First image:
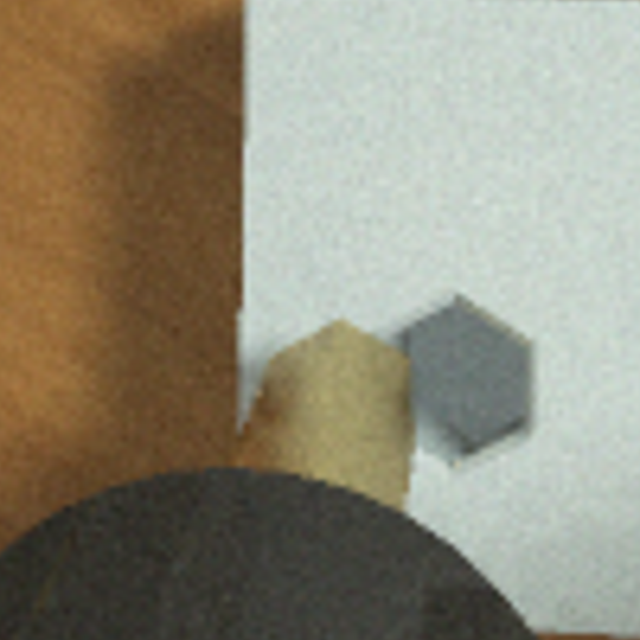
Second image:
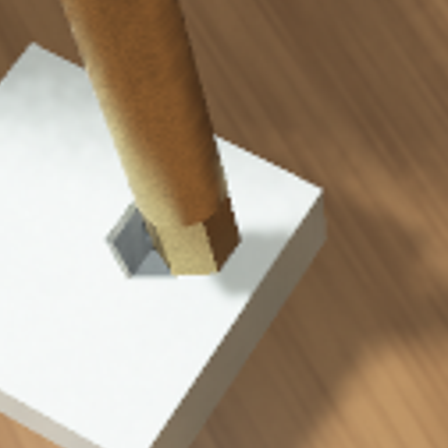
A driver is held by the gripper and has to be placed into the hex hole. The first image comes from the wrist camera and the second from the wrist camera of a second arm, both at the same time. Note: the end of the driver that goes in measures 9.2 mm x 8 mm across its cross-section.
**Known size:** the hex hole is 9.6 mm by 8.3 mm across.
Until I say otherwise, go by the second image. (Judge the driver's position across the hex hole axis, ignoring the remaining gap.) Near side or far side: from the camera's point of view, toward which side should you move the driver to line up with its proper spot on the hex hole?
Far side
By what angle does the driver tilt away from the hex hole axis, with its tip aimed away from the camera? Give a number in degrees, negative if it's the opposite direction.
-8
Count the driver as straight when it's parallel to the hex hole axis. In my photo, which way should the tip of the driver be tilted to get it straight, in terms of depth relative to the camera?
Away from the camera
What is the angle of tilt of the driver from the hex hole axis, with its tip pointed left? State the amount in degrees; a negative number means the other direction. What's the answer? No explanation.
-1
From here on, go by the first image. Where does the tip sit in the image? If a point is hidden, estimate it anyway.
(341, 395)
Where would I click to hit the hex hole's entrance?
(450, 386)
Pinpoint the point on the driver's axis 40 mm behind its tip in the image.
(291, 586)
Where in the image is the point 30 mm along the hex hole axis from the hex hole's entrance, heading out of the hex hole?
(361, 467)
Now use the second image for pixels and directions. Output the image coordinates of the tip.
(198, 245)
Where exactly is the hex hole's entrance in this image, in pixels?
(156, 239)
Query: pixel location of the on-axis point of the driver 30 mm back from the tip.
(137, 53)
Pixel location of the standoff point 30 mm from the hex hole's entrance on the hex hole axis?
(106, 87)
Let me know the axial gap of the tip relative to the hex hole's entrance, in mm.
4 mm
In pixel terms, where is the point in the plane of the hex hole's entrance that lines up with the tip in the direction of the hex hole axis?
(202, 261)
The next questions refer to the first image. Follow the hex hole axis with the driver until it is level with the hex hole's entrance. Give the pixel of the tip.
(353, 386)
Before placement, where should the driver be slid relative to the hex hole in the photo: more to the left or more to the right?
It should be slid more to the right.
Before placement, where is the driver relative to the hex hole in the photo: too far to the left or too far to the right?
It's too far to the left.
